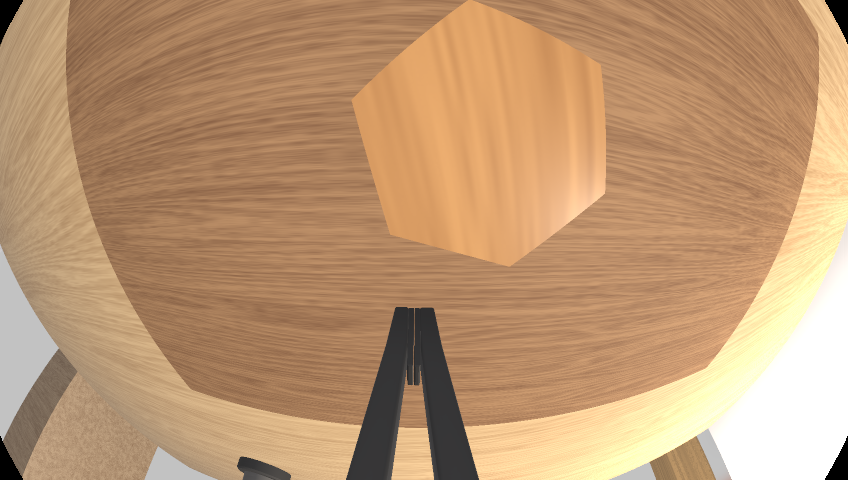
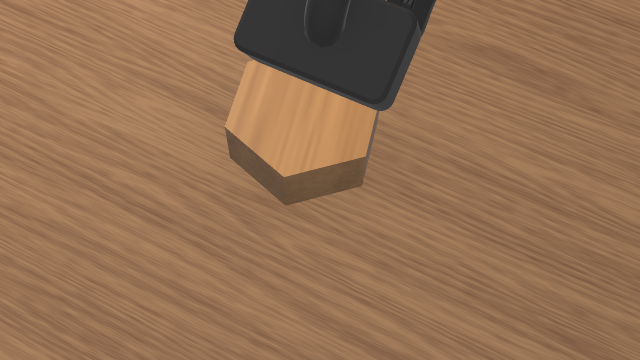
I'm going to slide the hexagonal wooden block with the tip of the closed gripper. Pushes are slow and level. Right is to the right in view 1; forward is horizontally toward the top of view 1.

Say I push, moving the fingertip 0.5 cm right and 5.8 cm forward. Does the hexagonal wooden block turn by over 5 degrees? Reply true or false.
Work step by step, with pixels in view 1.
The push goes from [414, 318] to [427, 180].
In view 1, it goes mostly up.
The center of mass is at [485, 136].
The push's line passes left of the center of mass.
Pushing up, left of the center of mass, turns it clockwise.
Answer: true

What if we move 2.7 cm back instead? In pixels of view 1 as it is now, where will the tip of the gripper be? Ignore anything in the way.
[415, 358]

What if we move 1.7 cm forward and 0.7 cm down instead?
[413, 277]
